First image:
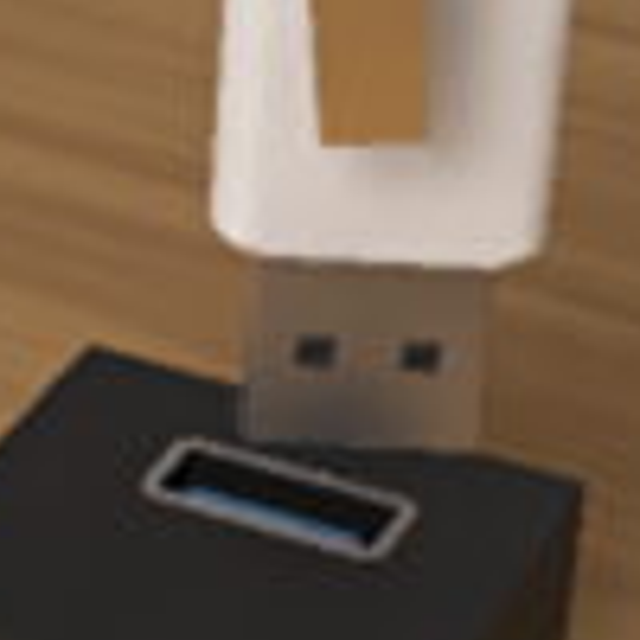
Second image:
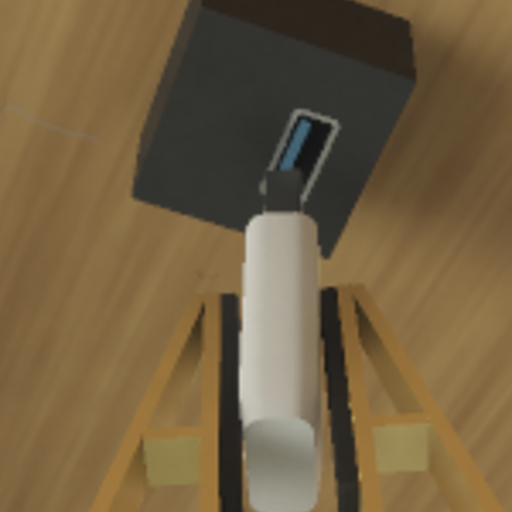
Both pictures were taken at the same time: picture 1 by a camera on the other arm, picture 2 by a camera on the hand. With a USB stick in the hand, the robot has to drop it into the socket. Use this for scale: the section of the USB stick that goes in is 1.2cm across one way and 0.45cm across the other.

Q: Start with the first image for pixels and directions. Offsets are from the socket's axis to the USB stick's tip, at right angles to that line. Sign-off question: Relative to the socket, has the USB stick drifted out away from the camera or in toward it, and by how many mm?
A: In toward the camera, 1.7 mm
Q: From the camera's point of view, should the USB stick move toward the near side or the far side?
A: Toward the far side.
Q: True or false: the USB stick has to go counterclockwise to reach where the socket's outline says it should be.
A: False.
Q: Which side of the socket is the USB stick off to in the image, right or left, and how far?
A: Right, 3.8 mm
